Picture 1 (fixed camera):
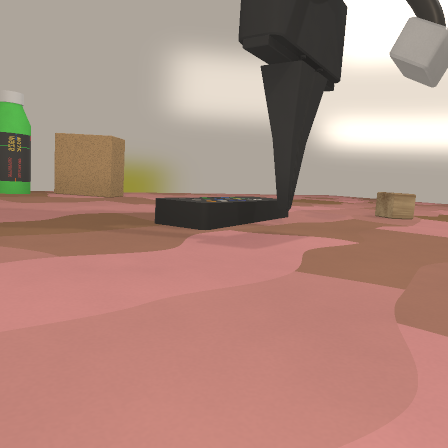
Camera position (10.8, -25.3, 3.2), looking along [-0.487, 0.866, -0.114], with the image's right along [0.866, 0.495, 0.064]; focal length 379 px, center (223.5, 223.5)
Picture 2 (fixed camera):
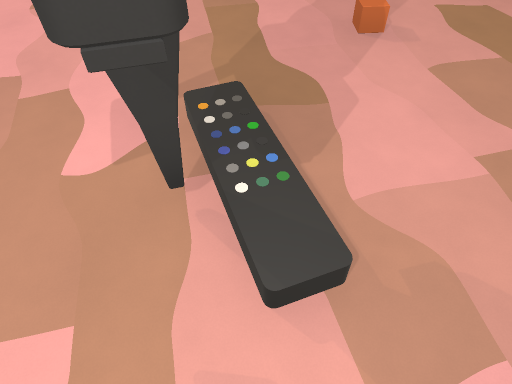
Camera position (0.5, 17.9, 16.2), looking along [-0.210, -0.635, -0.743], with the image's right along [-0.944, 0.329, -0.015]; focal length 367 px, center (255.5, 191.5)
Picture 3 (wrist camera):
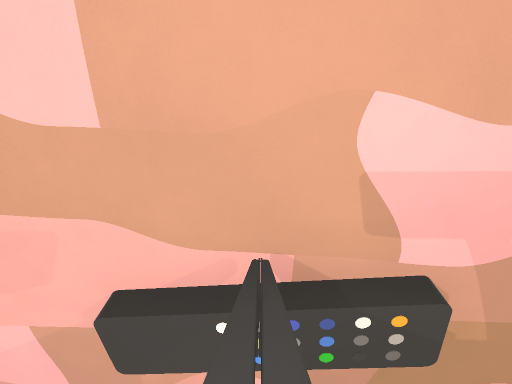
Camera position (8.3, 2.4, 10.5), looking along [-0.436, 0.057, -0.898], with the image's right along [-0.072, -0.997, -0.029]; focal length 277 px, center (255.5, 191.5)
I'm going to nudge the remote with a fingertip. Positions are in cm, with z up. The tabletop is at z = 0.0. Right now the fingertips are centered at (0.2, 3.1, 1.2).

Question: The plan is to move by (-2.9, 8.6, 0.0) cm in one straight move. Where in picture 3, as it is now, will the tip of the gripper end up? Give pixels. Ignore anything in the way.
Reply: (90, 317)

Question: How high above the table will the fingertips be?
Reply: 1.2 cm

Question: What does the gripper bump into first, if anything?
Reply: The remote

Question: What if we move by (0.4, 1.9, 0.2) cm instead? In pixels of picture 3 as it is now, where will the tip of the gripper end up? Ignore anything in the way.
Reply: (214, 262)

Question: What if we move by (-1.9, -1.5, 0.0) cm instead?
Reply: (296, 296)

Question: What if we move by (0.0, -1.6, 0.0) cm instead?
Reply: (296, 264)
